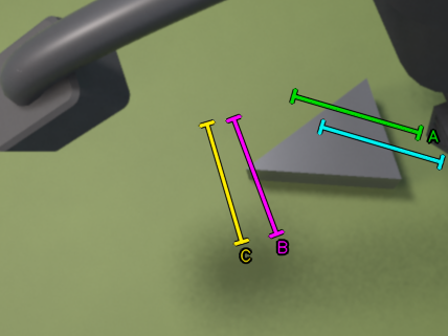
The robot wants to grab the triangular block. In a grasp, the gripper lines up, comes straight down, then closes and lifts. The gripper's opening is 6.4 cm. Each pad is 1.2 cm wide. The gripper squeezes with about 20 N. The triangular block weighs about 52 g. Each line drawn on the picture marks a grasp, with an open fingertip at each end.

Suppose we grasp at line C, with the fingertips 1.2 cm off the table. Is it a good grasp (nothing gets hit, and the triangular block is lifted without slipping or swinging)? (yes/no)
no
